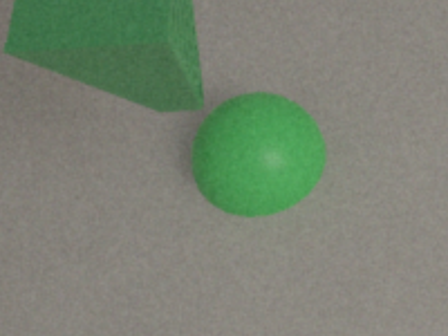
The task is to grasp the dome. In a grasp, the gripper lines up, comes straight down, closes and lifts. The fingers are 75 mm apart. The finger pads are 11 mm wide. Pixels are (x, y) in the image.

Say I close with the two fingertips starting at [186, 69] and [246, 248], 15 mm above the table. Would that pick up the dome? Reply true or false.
false
